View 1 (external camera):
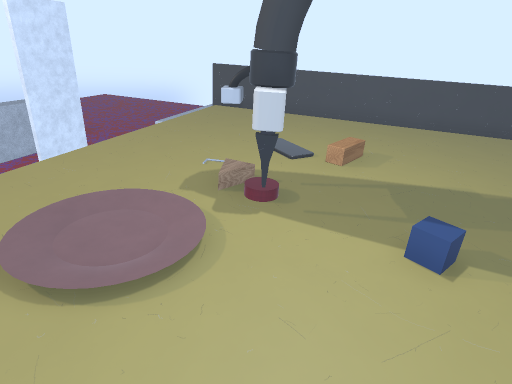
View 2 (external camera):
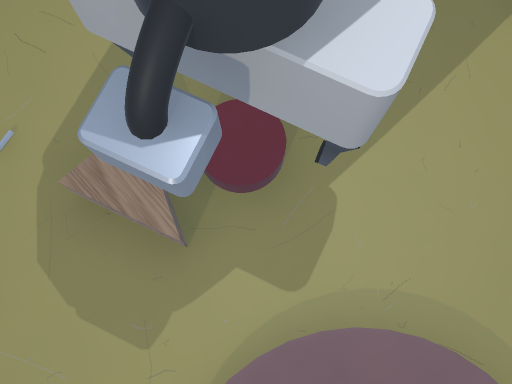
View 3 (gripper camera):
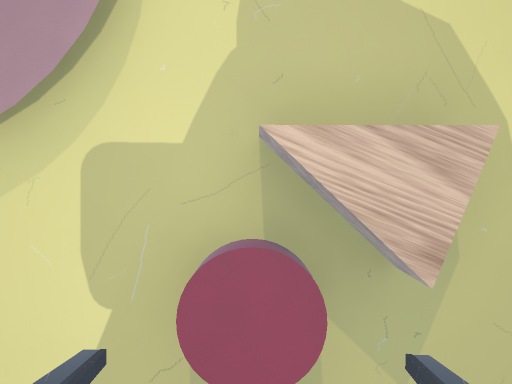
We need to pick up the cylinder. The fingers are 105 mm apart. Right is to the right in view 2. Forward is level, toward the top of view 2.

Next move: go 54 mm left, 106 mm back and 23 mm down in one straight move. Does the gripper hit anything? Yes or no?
Yes
